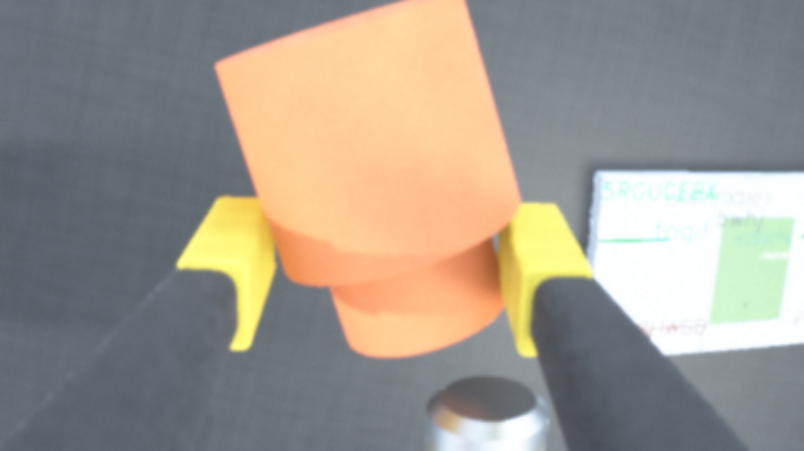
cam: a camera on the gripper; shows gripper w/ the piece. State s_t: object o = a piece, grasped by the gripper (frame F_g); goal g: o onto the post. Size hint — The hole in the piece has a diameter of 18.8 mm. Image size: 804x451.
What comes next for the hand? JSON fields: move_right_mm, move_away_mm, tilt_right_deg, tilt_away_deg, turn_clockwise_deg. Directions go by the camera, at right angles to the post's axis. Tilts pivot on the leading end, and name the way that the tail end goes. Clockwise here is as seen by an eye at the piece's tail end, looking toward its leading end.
{"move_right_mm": 9.8, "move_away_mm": -2.2, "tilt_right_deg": 18, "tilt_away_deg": 0, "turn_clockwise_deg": 0}

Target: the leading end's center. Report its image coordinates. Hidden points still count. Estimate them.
(427, 317)

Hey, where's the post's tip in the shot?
(488, 398)

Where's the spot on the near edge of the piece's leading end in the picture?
(422, 353)

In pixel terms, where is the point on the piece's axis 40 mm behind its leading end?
(346, 56)

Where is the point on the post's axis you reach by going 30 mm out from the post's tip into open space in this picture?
(501, 207)

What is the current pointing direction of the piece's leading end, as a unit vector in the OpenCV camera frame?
[0.29, 0.94, 0.18]

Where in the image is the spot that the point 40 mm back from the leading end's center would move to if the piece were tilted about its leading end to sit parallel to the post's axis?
(437, 45)

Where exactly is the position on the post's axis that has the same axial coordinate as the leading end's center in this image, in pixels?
(494, 326)

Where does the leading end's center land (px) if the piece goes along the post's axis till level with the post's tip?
(424, 387)
